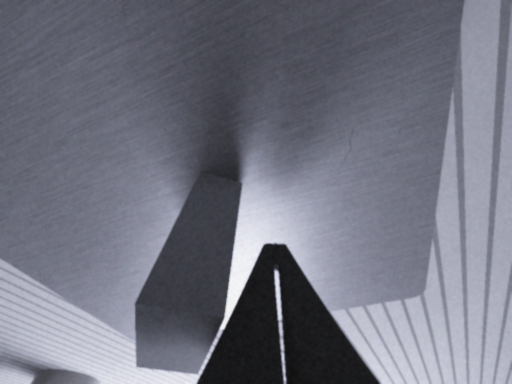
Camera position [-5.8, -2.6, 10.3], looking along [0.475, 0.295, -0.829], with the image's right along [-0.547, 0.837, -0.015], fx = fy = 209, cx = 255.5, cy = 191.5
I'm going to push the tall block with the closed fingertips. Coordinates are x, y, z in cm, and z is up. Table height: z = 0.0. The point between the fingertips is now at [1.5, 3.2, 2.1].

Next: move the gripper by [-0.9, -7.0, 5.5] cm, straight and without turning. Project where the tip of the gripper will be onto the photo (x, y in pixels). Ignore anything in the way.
[72, 290]

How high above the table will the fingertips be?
7.6 cm

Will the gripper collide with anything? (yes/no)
yes
